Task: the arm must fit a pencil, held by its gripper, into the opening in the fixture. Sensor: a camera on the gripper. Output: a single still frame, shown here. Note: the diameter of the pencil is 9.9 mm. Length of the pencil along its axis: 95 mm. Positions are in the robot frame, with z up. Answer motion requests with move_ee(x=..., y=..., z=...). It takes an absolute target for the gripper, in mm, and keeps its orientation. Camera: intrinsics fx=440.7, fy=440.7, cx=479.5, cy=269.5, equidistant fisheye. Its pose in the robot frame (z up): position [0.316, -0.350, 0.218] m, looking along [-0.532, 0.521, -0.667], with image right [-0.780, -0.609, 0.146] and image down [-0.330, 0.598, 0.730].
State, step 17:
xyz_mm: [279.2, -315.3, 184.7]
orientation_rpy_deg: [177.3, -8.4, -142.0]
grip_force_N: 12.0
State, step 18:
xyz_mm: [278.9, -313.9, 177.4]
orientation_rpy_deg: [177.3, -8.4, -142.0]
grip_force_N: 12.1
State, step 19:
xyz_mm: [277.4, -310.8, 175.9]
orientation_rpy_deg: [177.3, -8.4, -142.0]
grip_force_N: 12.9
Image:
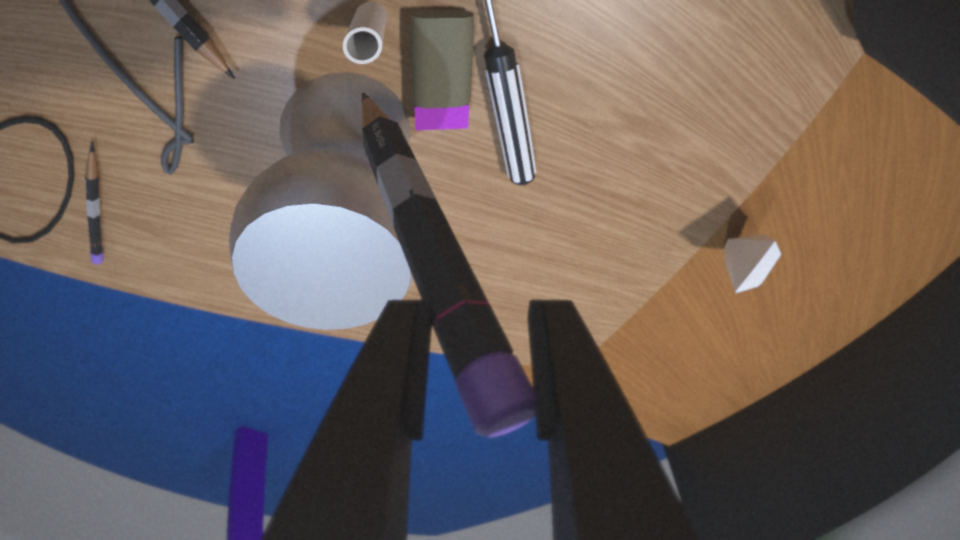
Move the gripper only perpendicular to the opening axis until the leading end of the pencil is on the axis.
move_ee(x=281.7, y=-312.3, z=175.9)
